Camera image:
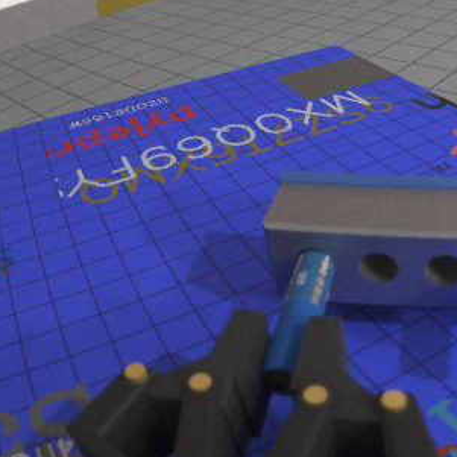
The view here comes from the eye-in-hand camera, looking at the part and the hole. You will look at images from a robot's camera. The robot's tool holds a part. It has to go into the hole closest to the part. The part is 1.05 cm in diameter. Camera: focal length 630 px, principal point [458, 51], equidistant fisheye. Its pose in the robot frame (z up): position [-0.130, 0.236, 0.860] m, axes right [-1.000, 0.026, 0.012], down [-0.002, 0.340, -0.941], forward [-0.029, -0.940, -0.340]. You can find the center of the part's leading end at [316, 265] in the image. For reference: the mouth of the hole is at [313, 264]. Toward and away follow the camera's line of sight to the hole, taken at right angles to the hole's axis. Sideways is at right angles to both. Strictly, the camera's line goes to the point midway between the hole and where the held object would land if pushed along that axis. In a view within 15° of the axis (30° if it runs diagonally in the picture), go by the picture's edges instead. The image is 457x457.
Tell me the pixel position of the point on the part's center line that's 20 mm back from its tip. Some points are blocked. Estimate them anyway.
[302, 313]
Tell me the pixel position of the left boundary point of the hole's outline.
[295, 257]
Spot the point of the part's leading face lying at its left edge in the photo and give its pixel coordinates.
[299, 259]
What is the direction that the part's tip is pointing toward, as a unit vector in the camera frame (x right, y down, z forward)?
[0.00, -0.33, 0.94]
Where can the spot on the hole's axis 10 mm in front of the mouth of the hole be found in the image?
[306, 287]
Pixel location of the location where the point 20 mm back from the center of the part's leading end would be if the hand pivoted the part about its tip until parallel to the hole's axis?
[300, 313]
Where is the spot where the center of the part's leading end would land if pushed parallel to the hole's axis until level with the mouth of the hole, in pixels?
[316, 264]
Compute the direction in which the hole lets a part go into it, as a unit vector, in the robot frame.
[-0.05, -1.00, 0.00]
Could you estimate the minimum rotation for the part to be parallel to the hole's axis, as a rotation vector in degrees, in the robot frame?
[-1, 0, -1]
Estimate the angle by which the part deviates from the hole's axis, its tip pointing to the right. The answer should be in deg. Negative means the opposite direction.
-1
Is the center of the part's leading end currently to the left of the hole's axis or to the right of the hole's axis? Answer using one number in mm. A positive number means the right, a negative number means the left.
1
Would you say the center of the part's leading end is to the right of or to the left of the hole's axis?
Right
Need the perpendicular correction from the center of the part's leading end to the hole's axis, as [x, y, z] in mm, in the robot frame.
[0.8, 0.0, 0.1]
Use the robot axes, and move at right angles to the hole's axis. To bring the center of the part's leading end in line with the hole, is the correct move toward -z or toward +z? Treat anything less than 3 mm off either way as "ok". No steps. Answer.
ok
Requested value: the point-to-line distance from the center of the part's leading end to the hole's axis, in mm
1 mm
